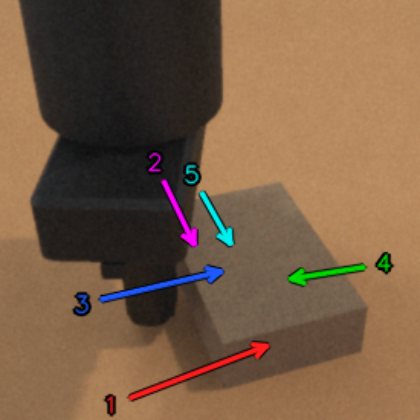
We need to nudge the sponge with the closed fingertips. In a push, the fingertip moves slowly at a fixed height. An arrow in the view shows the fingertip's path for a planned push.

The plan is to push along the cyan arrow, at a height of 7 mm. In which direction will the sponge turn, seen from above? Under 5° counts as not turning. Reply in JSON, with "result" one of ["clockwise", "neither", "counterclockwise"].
{"result": "neither"}

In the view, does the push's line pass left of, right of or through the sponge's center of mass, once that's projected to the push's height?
Through it

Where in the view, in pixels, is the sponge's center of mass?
[255, 275]

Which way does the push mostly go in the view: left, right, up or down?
down

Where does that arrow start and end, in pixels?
From [202, 193] to [230, 243]
